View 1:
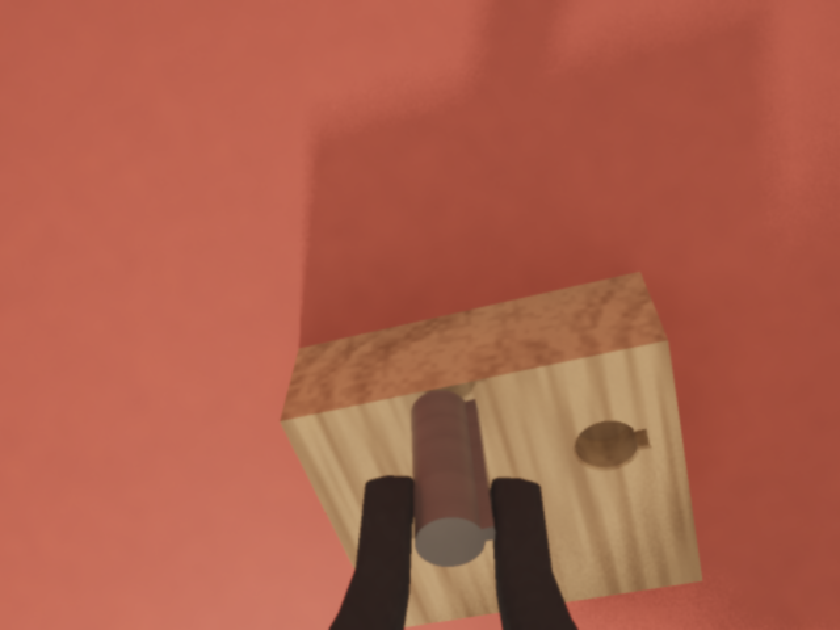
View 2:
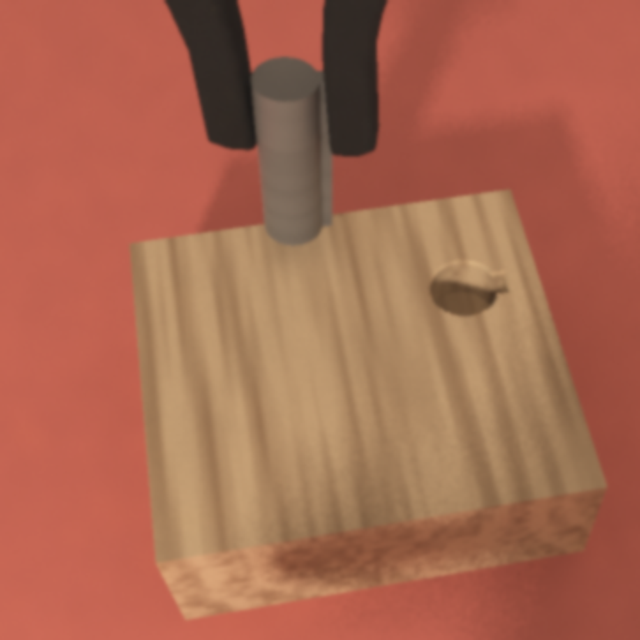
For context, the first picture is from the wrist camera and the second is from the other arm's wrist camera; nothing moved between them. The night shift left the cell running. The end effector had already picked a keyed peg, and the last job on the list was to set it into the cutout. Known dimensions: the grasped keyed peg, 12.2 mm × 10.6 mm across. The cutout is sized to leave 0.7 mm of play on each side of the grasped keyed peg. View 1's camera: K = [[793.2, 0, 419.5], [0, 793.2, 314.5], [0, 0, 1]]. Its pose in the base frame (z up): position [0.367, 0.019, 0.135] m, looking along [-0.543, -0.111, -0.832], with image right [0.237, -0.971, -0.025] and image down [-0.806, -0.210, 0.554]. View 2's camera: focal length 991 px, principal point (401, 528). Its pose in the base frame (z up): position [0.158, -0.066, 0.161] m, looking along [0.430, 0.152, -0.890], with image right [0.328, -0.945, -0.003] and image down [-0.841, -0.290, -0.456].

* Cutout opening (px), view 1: (607, 446)
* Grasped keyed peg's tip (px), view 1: (439, 413)
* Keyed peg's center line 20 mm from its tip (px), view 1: (446, 493)
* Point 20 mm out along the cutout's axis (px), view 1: (628, 528)
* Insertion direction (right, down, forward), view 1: [0.02, -0.55, 0.83]
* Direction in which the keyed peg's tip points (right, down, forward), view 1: [-0.03, -0.53, 0.85]
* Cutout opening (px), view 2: (464, 287)
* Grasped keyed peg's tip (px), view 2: (293, 224)
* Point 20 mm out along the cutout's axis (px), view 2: (470, 203)
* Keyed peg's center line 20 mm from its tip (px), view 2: (288, 132)
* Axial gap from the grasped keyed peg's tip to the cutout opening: 2.7 mm
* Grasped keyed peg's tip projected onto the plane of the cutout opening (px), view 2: (294, 234)
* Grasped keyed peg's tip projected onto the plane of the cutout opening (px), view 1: (439, 403)

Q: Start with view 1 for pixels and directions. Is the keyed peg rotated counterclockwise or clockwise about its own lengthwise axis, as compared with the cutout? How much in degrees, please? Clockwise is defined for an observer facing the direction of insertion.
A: 0°

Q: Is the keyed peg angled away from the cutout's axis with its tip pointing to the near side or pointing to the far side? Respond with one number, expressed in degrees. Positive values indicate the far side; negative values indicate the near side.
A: +1

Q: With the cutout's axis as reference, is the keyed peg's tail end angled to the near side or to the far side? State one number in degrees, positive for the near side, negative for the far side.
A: +1

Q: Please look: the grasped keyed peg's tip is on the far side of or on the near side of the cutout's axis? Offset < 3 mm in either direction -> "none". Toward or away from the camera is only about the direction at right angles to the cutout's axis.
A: Near side

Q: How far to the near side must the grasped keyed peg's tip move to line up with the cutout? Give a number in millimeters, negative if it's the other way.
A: -14.8

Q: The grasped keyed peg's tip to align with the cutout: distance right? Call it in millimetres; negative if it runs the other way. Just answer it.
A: +29.7

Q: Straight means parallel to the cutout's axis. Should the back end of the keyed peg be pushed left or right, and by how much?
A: Left, 3°

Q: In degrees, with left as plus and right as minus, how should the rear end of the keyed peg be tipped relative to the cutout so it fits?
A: +3°
